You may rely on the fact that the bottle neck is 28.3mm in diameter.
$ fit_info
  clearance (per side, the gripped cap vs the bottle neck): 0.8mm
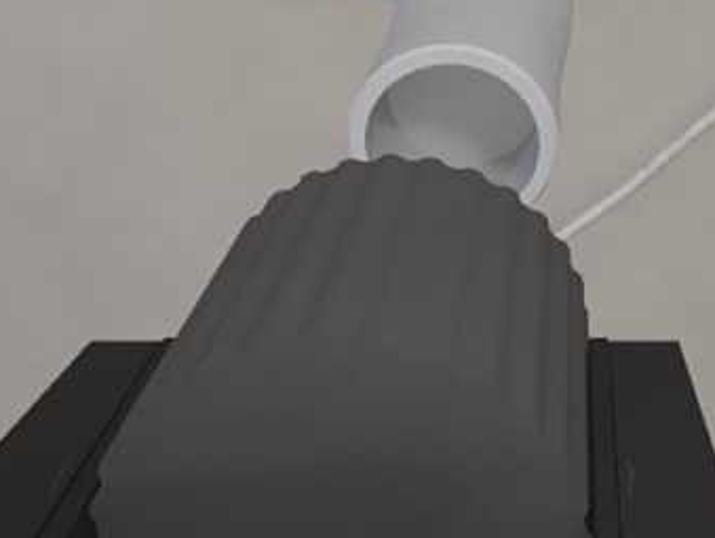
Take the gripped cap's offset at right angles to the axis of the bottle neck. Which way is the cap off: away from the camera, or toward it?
away
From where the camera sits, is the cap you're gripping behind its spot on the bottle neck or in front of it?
Behind
